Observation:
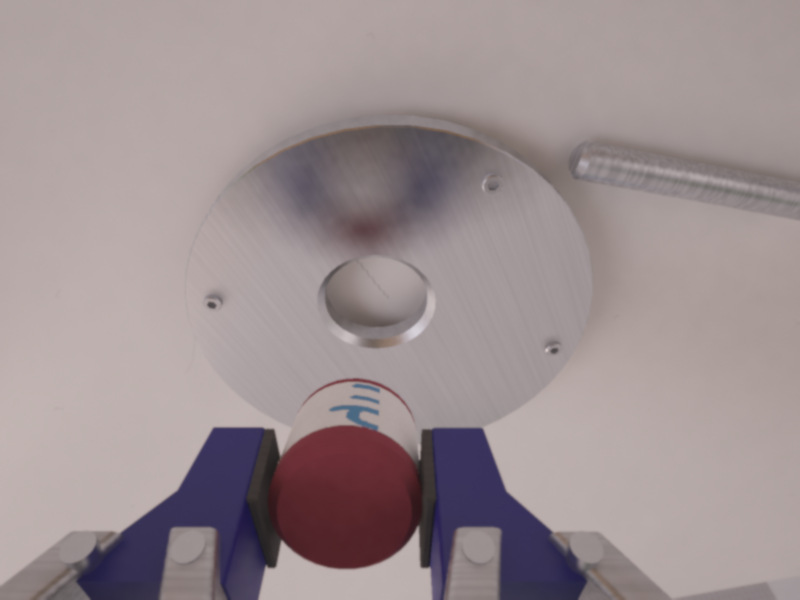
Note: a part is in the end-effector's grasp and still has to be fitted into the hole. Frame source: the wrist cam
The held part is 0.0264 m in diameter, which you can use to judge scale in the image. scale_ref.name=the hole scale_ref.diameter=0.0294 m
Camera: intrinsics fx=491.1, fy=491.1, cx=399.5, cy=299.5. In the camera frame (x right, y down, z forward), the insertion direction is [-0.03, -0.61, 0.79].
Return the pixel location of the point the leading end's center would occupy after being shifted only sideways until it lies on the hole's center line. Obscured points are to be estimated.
(375, 420)

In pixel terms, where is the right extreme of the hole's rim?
(427, 306)

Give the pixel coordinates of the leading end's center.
(355, 430)

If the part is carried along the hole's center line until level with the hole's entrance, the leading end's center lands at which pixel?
(361, 313)

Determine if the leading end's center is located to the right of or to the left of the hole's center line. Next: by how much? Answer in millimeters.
4.2 mm left

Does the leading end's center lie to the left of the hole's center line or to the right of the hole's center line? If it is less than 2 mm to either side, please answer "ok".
left

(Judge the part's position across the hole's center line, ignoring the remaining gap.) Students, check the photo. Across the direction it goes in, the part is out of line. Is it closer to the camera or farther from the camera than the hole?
Farther

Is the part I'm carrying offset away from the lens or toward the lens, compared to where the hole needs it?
It's offset away from the lens.

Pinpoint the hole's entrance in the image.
(376, 305)

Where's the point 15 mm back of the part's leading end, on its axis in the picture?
(350, 469)

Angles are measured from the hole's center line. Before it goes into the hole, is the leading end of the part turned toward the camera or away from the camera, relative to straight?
away

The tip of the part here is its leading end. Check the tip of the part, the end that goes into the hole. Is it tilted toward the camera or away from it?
Away from it

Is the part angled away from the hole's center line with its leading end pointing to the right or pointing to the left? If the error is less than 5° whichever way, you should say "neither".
neither

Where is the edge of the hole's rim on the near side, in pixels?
(378, 261)
